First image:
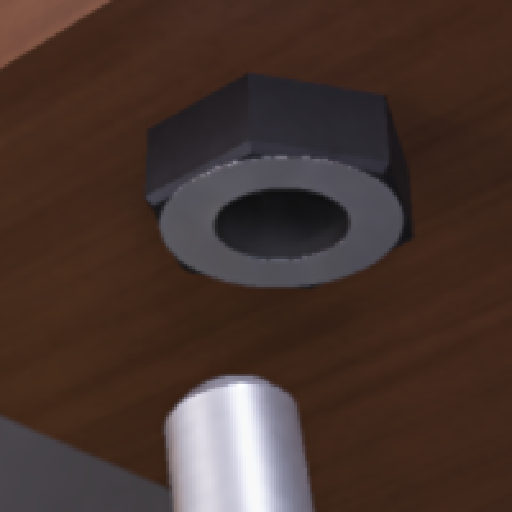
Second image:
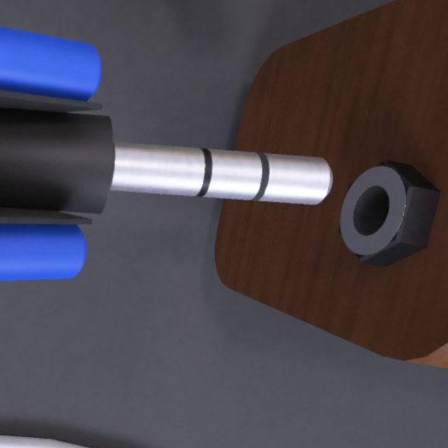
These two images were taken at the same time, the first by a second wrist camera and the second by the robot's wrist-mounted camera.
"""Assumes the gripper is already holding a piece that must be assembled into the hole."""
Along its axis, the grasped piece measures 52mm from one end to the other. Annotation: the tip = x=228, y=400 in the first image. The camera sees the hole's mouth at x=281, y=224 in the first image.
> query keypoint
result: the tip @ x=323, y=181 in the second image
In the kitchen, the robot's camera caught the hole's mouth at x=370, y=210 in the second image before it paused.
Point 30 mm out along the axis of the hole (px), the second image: x=167, y=169
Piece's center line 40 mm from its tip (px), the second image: x=27, y=159
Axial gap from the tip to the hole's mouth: 9 mm
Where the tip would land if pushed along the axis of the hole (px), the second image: x=381, y=193
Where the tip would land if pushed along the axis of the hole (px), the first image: x=228, y=231
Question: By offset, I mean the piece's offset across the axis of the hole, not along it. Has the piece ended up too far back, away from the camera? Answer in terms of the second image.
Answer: No
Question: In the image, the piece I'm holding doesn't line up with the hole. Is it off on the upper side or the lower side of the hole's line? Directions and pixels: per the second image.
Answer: upper
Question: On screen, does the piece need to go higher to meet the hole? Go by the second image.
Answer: No
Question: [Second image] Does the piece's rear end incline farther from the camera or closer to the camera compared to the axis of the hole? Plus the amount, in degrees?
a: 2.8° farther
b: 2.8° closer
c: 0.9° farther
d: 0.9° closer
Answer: a
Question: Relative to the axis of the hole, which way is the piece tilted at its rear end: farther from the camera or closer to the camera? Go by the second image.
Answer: Farther
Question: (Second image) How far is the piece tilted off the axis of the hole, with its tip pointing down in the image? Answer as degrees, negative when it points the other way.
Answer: -7.2
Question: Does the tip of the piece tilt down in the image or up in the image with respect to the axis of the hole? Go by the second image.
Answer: Up
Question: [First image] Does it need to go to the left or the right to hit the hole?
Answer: right
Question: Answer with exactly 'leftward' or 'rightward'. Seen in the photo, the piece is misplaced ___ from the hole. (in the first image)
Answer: leftward
